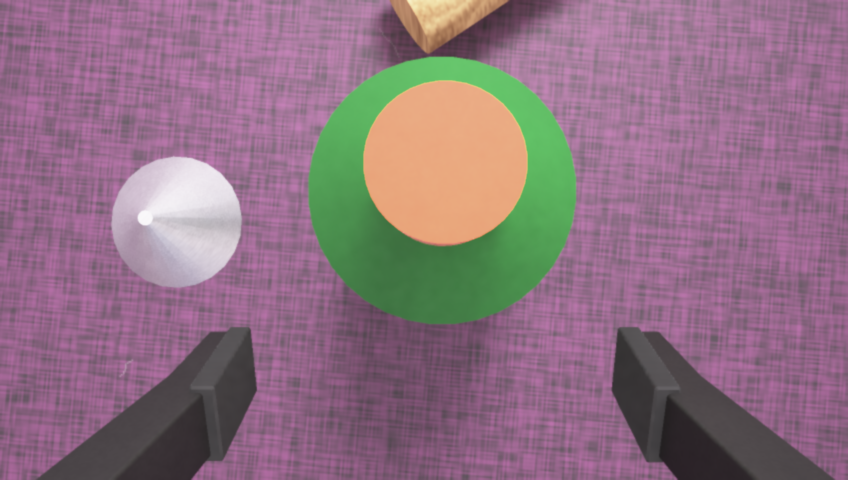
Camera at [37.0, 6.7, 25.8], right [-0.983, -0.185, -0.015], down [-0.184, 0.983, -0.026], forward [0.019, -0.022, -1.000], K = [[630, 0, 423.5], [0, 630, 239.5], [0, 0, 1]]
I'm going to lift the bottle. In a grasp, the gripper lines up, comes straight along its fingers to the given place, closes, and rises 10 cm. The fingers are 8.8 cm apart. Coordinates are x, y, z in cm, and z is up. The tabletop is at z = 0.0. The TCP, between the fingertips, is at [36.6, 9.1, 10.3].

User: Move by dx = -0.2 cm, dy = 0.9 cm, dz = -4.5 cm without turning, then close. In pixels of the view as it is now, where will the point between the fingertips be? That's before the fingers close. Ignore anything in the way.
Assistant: [434, 366]

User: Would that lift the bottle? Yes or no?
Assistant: No

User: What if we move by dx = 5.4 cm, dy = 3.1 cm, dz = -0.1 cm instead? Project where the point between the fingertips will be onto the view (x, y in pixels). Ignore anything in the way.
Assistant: [198, 440]

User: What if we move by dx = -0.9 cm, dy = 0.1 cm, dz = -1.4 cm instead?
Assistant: [466, 361]
